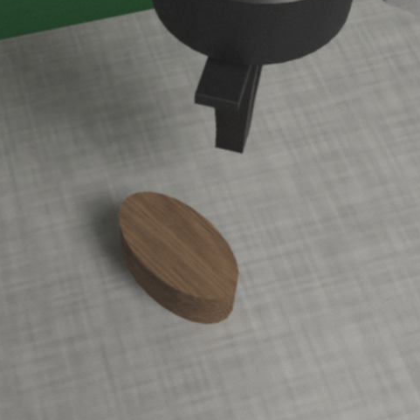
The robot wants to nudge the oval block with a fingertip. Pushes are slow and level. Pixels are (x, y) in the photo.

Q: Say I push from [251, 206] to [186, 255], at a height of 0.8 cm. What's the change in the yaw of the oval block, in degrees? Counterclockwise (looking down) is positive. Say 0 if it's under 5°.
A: 0
